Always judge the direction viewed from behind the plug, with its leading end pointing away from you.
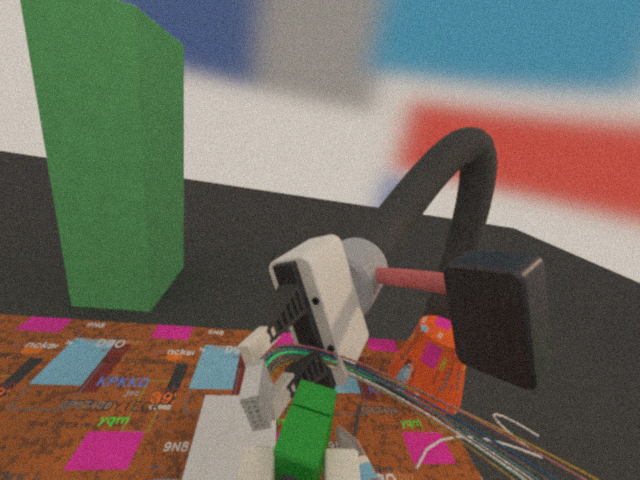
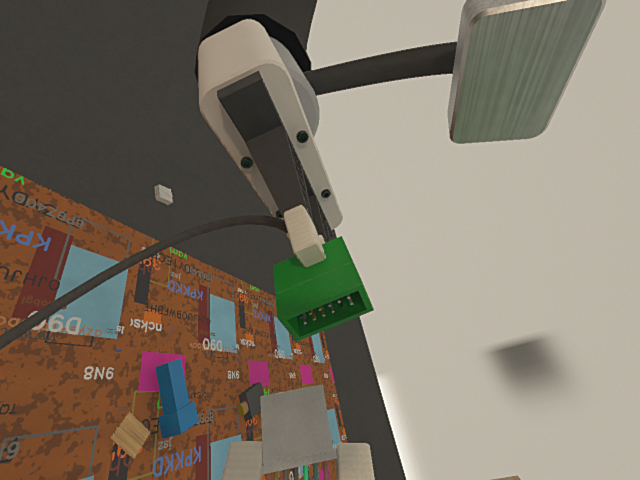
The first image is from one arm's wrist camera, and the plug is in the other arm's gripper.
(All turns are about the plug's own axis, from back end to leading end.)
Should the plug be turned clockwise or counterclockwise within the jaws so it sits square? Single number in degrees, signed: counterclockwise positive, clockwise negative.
-4
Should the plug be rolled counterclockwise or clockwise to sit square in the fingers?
clockwise
